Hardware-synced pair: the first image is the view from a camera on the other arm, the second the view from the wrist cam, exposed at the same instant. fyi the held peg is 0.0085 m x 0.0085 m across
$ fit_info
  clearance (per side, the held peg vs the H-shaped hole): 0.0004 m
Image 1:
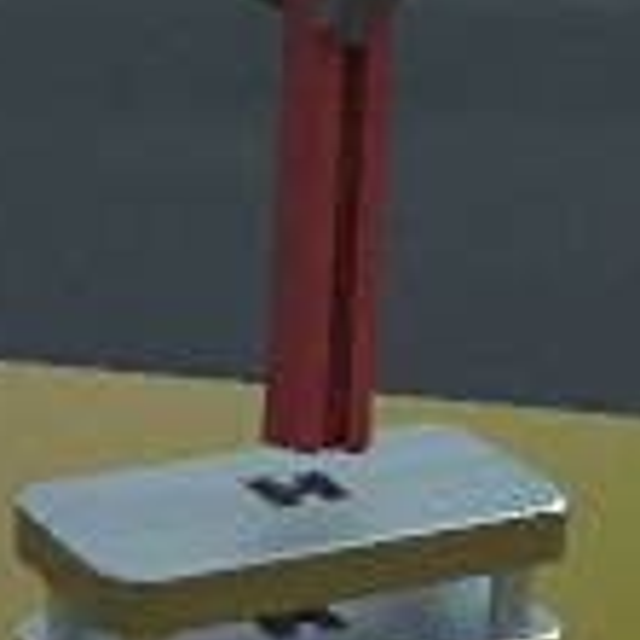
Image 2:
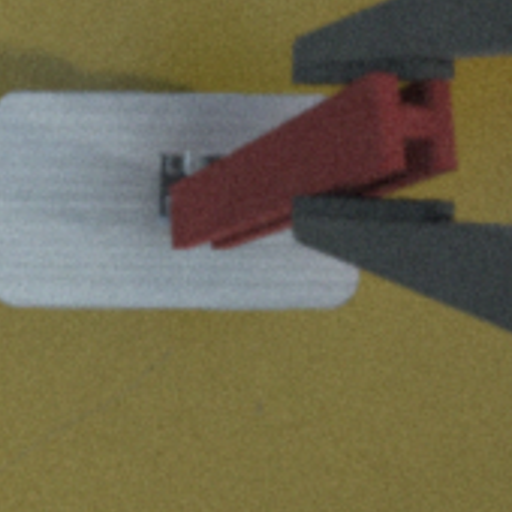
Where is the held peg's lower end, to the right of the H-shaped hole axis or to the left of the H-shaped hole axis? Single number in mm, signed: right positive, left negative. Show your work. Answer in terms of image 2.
Tip at (198, 218), H-shaped hole at (192, 187)
Gap along the axis ≈ 5.6 mm
Pushed straight in, it lands at (190, 216)
Its miss has a component of 1.8 px left
Scale that way ≈ 6.85 px/mm
Offset = 1.8 / 6.85 = 0.3 mm
So: -0.3
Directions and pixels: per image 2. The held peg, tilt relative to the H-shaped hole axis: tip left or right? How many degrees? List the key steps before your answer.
Tip at (198, 218)
50 mm back along its center line: (363, 145)
If it were straight, that would be at (299, 247)
The difference has a component of 67.0 px right
At about 9.61 px/mm, that's 67.0 / 9.61 = 7.0 mm
Its back end leans asin(7.0 / 50) = 8° that way, so its tip points left
So: Left, 8°
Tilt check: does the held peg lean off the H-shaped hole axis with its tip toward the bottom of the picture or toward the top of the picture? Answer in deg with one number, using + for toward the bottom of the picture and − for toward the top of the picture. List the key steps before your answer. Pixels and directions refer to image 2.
Tip at (198, 218)
50 mm back along its center line: (363, 145)
If it were straight, that would be at (299, 247)
The difference has a component of 100.9 px toward the top of the picture
At about 10.56 px/mm, that's 100.9 / 10.56 = 9.6 mm
Its back end leans asin(9.6 / 50) = 11° that way, so its tip points toward the bottom of the picture
So: 11
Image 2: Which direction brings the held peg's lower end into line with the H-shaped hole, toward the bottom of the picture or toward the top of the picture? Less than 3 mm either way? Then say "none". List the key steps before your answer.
Tip at (198, 218), H-shaped hole at (192, 187)
Gap along the axis ≈ 5.6 mm
Pushed straight in, it lands at (190, 216)
Its miss has a component of 28.5 px toward the bottom of the picture
Scale that way ≈ 7.16 px/mm
Offset = 28.5 / 7.16 = 4.0 mm
So: Up
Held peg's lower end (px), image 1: (315, 448)
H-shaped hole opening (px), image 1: (299, 486)
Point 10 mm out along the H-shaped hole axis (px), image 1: (301, 398)
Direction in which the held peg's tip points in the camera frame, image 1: [-0.06, 1.00, 0.04]
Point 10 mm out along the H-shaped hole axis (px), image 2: (207, 189)
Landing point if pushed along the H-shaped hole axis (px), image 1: (314, 498)
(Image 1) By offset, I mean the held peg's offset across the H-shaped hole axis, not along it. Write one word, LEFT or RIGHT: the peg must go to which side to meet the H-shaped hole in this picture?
LEFT
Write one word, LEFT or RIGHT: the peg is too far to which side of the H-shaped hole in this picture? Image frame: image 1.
RIGHT
